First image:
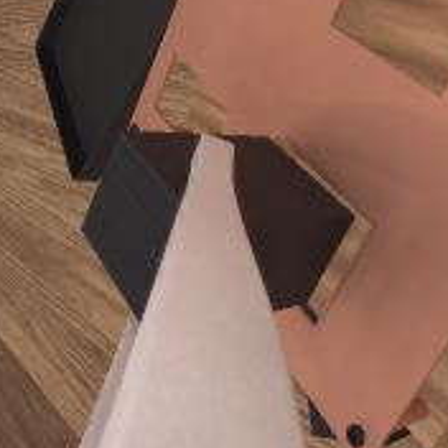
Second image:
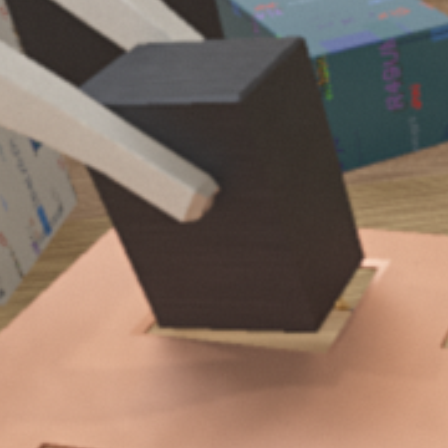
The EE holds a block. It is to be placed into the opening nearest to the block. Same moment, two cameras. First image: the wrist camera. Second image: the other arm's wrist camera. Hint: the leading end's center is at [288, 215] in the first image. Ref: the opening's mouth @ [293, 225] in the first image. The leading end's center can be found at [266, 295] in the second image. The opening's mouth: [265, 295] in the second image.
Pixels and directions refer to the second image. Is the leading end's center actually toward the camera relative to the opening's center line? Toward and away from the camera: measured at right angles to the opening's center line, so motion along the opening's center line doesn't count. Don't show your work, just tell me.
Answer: Yes

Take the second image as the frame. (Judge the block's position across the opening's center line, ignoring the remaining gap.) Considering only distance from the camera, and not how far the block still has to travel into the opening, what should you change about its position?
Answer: Move it farther from the camera

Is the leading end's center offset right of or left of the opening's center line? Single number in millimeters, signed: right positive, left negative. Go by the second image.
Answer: 0.2

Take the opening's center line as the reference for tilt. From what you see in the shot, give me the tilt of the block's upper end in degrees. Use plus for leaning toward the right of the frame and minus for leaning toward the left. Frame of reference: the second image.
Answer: -4.6°

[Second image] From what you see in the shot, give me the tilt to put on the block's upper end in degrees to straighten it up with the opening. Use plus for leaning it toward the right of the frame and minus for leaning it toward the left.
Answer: 4.6°
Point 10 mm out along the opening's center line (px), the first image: [266, 227]
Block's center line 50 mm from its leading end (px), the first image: [135, 231]
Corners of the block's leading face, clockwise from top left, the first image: [269, 140], [354, 216], [308, 298], [233, 214]
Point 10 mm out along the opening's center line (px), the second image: [255, 256]
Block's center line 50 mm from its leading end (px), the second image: [185, 69]
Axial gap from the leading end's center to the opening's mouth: 1.9 mm
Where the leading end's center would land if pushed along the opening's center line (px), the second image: [268, 302]
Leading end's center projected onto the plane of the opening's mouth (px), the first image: [293, 215]
